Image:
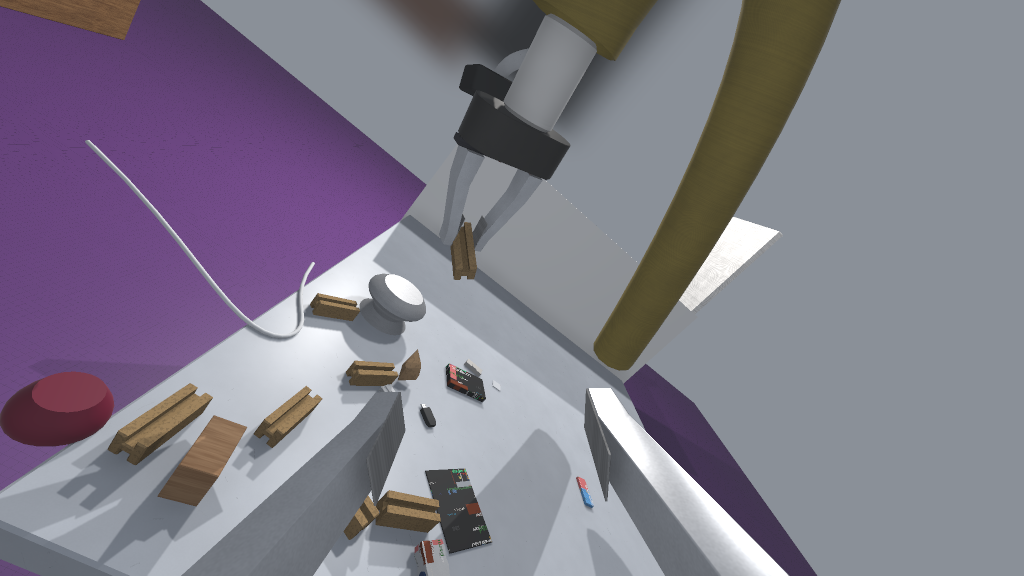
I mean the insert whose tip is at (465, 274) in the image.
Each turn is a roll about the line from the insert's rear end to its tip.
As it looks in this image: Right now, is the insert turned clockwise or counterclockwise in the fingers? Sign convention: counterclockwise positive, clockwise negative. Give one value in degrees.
+23
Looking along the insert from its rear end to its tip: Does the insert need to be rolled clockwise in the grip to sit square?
no
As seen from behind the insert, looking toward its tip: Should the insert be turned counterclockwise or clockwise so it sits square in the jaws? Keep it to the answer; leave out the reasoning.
counterclockwise
